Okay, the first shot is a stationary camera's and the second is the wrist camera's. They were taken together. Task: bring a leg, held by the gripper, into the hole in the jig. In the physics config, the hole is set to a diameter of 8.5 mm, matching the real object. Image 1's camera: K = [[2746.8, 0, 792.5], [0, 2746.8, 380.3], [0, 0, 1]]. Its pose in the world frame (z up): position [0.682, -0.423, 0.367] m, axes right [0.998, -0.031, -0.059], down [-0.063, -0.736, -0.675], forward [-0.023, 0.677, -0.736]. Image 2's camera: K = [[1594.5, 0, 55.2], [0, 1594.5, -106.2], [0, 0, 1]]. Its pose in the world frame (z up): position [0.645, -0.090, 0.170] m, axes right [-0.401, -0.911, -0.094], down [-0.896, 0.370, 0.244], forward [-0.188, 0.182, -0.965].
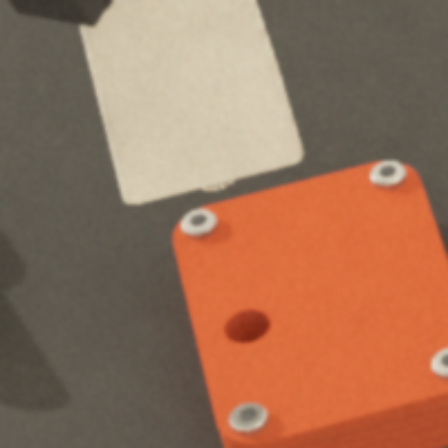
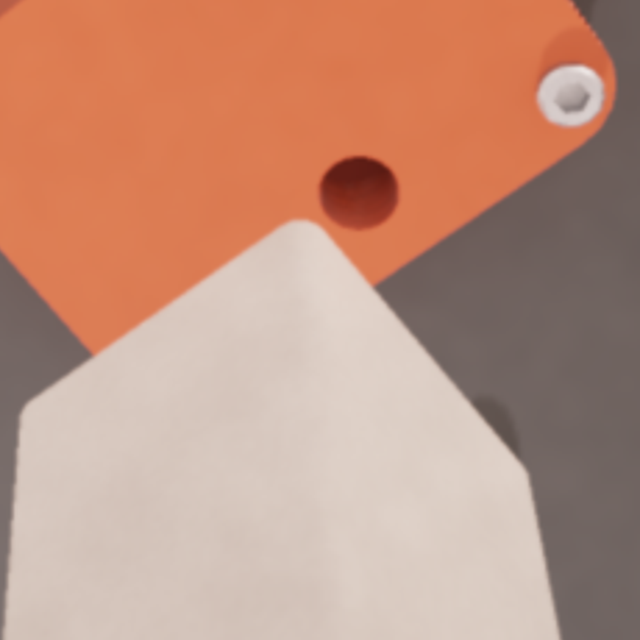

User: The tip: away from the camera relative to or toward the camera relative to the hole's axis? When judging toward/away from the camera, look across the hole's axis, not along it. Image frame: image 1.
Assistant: away
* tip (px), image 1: (215, 176)
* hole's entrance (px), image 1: (247, 326)
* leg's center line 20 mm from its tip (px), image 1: (190, 91)
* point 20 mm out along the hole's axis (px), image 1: (224, 247)
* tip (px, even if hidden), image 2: (266, 374)
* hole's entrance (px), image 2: (358, 193)
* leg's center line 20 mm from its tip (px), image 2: (275, 511)
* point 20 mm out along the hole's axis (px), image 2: (378, 285)
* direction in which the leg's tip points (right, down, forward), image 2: [0.10, -0.25, 0.96]
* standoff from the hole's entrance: 26.1 mm
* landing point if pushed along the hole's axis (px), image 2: (258, 243)
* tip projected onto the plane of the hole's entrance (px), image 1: (245, 280)
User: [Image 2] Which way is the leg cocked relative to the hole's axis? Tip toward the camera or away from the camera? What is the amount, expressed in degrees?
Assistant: 0.0°
